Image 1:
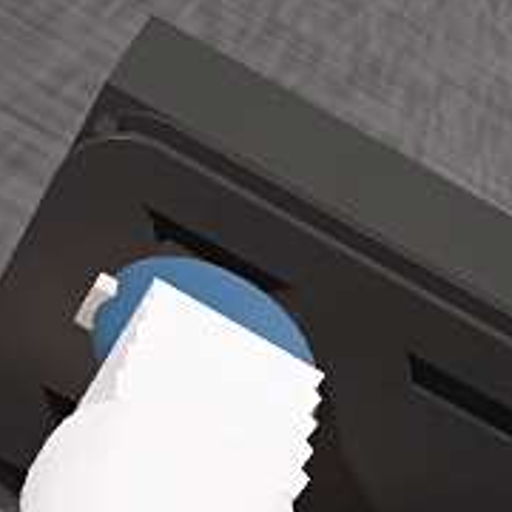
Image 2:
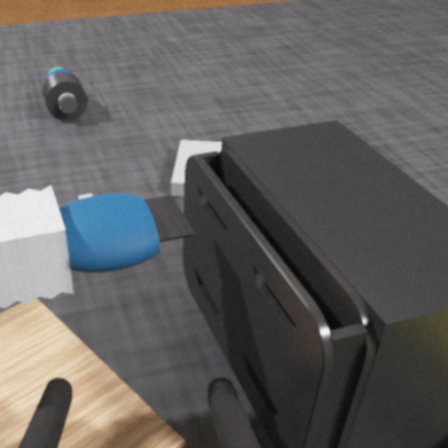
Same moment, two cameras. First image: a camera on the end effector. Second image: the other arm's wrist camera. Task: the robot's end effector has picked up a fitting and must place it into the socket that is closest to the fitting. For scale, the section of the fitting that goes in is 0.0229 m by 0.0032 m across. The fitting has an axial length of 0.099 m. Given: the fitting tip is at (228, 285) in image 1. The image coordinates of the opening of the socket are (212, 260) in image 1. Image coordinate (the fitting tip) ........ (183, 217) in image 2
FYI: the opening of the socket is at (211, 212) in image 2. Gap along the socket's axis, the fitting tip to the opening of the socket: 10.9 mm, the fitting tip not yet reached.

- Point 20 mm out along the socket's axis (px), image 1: (195, 311)
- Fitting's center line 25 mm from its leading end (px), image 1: (207, 355)
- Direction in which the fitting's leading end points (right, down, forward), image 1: [0.18, -0.43, 0.89]
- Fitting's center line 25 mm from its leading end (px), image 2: (106, 231)
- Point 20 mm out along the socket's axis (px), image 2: (153, 223)
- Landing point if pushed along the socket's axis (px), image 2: (215, 211)
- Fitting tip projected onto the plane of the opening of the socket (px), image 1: (236, 258)
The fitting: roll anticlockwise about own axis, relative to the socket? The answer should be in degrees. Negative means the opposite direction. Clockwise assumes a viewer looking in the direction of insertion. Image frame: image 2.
-1
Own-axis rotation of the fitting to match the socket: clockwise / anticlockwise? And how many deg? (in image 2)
1° anticlockwise
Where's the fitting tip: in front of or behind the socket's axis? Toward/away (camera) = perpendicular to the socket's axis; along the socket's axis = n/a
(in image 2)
In front
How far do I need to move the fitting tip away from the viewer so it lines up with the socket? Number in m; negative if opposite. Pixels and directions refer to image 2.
+0.0038
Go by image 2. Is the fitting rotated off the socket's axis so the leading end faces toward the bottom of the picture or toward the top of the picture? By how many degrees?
0°
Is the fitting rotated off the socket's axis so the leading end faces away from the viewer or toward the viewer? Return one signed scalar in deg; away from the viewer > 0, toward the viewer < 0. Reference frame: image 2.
0
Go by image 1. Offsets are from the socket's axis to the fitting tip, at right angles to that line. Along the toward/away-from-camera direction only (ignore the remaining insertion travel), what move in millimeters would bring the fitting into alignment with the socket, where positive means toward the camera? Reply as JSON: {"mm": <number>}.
{"mm": -1.6}
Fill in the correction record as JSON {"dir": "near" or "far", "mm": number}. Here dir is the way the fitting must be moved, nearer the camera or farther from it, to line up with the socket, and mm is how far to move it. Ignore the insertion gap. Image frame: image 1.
{"dir": "far", "mm": 1.6}
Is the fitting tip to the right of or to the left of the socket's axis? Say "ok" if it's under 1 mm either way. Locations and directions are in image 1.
Right
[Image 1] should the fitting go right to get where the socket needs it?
no
